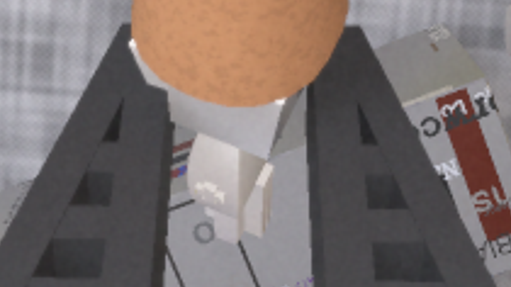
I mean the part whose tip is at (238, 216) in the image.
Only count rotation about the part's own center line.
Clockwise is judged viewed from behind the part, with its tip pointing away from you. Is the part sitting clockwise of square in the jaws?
Yes
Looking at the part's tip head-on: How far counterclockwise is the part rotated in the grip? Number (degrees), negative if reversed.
24
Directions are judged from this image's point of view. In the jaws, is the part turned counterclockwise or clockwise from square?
Clockwise
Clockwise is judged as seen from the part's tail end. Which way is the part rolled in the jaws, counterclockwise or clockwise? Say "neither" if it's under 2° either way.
Clockwise
